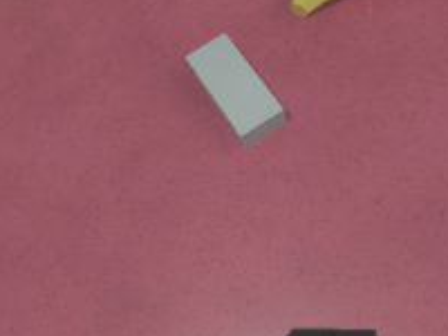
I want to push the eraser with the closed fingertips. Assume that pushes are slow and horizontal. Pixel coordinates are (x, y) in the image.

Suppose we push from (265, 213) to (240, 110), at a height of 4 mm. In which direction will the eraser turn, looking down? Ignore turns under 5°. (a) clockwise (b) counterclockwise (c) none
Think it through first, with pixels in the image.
In the image, it goes mostly up.
The center of mass is at (234, 88).
The push's line passes through the center of mass.
Pushing up, through the center of mass, slides it with almost no turn.
Answer: c
